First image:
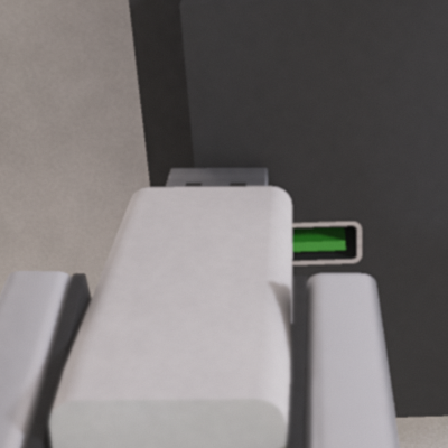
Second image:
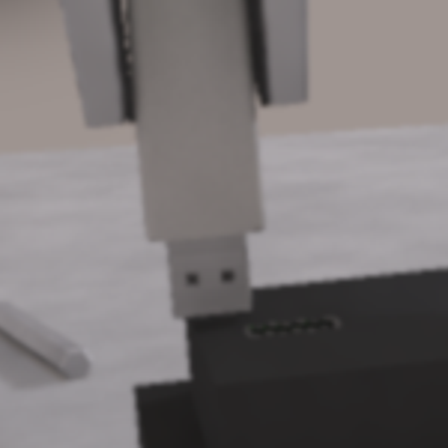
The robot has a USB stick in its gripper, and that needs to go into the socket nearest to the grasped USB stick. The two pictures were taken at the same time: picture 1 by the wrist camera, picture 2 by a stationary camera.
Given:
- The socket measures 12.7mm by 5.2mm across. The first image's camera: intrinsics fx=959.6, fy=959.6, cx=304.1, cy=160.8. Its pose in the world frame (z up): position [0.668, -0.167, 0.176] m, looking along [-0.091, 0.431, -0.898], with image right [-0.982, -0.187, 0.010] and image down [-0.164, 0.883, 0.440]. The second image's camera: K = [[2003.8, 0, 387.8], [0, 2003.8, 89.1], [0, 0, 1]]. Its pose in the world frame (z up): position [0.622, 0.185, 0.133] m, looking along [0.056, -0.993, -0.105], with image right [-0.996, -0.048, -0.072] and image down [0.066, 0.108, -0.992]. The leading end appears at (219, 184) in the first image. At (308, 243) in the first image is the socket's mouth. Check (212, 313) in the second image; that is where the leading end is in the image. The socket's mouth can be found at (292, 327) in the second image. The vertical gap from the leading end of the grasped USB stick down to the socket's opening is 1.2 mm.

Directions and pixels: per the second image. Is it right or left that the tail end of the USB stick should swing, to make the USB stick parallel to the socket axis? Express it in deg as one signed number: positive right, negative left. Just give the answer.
0

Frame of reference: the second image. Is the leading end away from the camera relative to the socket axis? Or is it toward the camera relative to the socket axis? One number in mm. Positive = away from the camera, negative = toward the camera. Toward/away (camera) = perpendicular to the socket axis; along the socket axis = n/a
8.9

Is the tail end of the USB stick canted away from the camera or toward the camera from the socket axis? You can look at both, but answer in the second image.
away

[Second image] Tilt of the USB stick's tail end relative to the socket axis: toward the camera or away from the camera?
away

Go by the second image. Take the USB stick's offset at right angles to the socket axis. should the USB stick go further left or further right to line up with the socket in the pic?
further right

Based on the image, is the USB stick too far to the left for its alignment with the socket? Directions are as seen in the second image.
Yes

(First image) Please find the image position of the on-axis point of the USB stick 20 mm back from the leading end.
(205, 259)

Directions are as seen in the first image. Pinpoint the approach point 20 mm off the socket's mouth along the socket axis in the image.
(311, 336)

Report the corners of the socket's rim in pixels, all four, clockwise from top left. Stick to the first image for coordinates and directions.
(259, 228), (357, 224), (357, 259), (261, 262)

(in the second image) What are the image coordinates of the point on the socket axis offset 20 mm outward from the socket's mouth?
(281, 193)

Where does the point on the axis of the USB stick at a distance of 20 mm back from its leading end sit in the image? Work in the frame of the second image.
(201, 181)

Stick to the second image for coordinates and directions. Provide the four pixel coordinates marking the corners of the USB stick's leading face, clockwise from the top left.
(172, 315), (251, 307), (253, 311), (173, 319)

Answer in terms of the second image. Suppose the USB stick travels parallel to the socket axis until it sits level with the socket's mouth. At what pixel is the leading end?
(213, 321)

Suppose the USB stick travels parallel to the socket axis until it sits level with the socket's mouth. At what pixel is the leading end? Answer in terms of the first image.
(220, 179)
